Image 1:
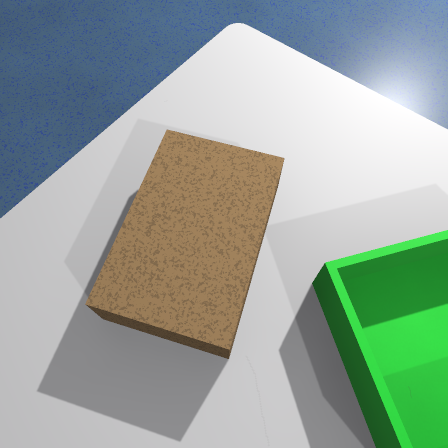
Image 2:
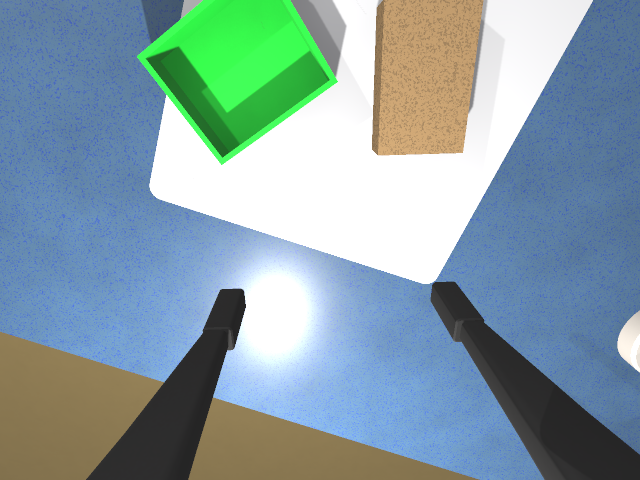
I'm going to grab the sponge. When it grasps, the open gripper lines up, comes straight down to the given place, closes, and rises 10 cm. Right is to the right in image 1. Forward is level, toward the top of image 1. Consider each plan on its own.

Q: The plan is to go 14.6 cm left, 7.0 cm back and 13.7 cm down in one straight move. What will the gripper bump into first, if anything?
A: Nothing

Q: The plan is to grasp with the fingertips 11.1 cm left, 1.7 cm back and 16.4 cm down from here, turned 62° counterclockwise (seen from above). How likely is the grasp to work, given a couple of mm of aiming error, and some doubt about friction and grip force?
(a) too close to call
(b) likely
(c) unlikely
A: c

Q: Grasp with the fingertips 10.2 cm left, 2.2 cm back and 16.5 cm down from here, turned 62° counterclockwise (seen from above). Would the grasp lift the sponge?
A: No.

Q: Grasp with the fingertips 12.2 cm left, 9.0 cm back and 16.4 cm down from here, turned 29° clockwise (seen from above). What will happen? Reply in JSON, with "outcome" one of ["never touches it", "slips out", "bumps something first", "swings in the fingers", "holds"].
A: {"outcome": "slips out"}

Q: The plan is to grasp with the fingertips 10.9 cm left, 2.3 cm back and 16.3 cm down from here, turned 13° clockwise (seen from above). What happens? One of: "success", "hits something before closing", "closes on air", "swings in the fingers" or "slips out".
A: hits something before closing

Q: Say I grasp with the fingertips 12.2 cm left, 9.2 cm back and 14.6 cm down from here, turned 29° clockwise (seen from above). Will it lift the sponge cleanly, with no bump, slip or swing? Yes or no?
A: No

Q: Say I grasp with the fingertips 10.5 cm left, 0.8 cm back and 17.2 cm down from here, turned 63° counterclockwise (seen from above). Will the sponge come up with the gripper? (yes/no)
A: no

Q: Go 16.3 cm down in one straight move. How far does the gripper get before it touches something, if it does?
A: All the way

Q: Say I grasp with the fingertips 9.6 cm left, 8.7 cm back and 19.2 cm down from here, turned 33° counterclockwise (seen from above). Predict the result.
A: A finger hits the table on the way in.

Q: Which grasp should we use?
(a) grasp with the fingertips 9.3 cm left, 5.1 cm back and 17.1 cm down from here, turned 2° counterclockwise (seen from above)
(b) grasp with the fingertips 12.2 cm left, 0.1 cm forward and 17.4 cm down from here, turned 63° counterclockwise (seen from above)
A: (a)
